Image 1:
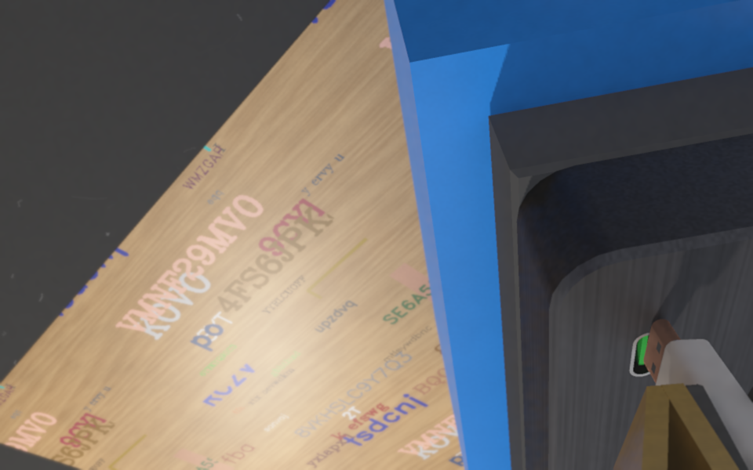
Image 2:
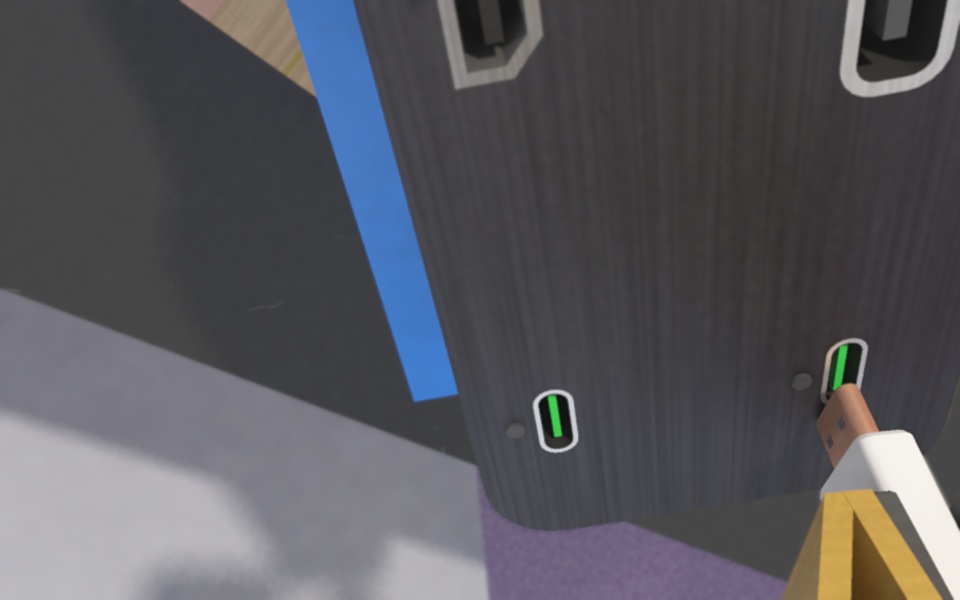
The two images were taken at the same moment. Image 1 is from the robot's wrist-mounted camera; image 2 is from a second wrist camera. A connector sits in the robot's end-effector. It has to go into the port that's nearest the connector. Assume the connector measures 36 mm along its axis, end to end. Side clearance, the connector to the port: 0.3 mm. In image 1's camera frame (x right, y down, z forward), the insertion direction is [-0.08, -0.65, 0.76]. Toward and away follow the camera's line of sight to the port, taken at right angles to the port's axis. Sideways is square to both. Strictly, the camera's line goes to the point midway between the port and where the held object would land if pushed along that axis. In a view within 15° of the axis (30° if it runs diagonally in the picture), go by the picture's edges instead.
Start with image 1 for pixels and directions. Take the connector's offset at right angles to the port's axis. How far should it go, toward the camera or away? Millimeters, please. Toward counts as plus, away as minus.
-3.3 mm
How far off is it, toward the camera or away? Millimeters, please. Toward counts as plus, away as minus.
+3.3 mm
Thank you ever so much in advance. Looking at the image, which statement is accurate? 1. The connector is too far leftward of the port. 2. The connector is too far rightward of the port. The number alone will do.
2
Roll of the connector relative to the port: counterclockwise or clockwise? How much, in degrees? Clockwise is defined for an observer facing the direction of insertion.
9 deg clockwise
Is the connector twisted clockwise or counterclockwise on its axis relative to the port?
clockwise
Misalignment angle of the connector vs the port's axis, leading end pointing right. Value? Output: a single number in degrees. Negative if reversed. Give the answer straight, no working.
-3
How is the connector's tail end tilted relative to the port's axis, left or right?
right
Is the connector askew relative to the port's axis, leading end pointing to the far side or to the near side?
far side
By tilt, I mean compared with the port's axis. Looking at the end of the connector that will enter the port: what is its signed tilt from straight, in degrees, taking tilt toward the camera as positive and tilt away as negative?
-9°
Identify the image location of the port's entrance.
(645, 355)
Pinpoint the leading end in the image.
(655, 341)
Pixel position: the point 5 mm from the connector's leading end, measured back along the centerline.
(670, 366)
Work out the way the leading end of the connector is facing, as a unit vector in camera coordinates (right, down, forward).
[-0.05, -0.51, 0.86]
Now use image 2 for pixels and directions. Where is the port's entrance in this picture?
(843, 373)
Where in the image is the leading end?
(835, 404)
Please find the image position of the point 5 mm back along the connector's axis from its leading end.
(853, 446)
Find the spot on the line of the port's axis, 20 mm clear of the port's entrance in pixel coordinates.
(936, 541)
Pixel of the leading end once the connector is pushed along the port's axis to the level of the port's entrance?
(832, 398)
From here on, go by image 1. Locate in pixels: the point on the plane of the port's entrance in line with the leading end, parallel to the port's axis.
(653, 337)
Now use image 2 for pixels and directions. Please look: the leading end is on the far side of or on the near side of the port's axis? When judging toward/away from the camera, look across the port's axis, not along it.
far side
